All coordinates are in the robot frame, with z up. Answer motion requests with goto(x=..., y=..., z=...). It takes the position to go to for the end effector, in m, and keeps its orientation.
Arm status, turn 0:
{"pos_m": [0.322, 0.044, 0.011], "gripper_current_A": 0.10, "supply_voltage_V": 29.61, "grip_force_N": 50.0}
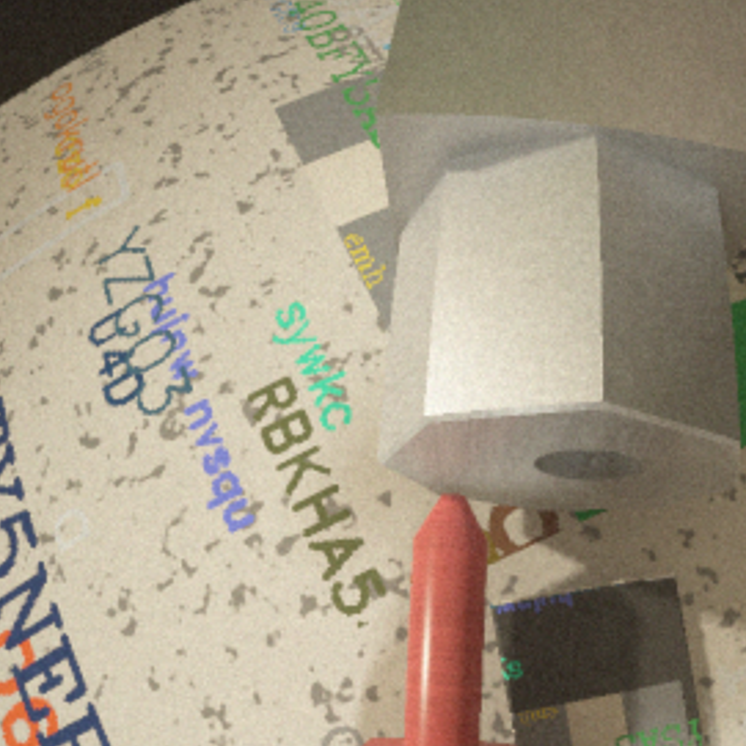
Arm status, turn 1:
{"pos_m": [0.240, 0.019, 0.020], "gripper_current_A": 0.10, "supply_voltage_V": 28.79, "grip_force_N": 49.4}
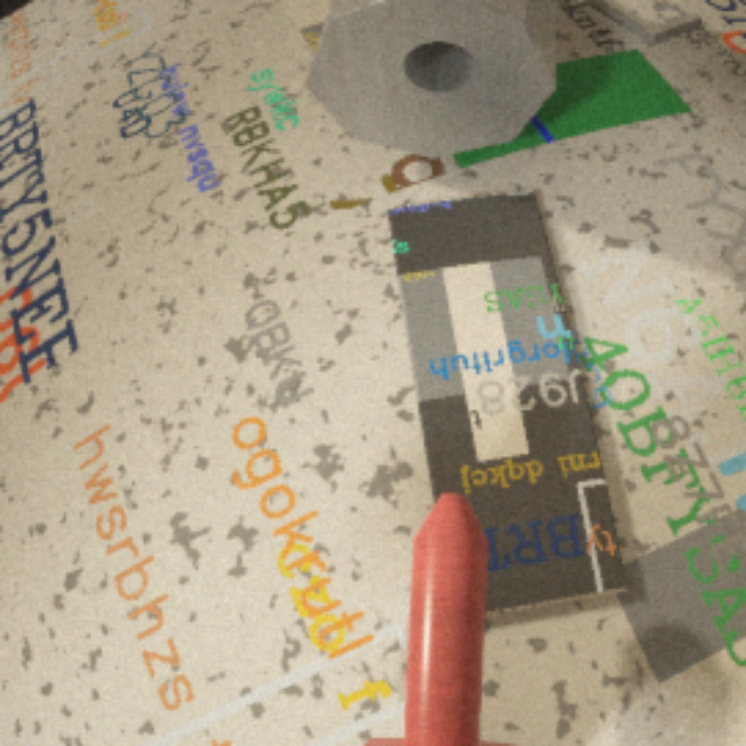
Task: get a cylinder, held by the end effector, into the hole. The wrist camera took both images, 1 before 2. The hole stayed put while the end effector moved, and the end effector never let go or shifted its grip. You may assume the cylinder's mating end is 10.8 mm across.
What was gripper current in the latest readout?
0.10 A
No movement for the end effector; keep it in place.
goto(x=0.240, y=0.019, z=0.020)
